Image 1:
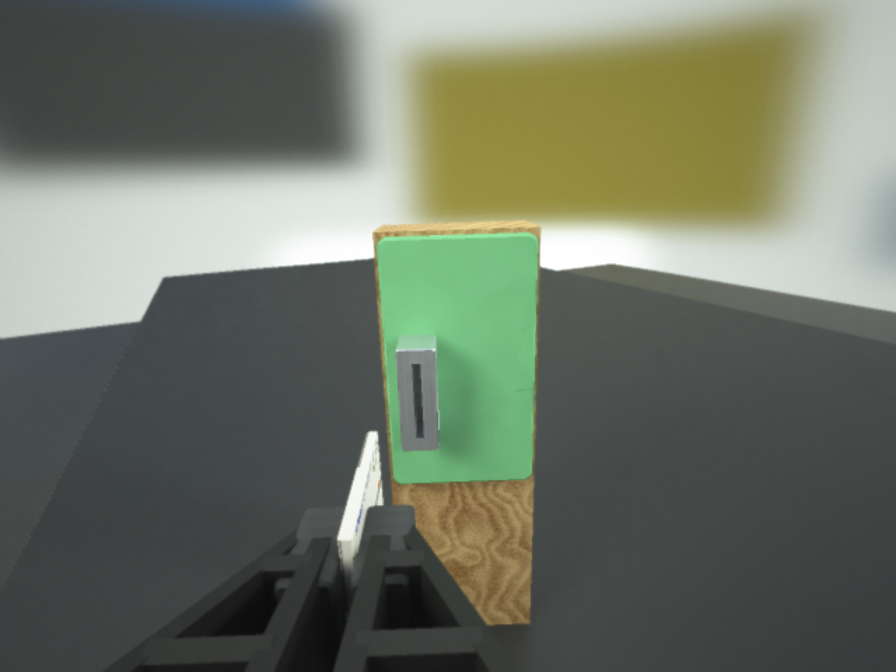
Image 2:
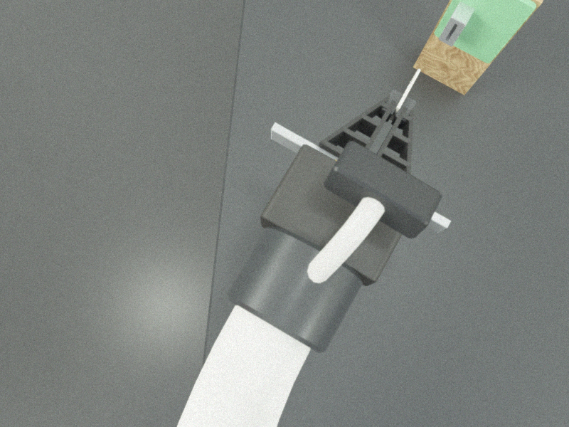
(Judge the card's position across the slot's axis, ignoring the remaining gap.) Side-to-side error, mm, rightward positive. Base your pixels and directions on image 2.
-6.9 mm

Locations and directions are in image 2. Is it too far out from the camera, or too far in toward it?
Too far in toward the camera, 2.2 mm.

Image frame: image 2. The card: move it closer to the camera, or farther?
Farther

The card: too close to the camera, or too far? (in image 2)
Too close
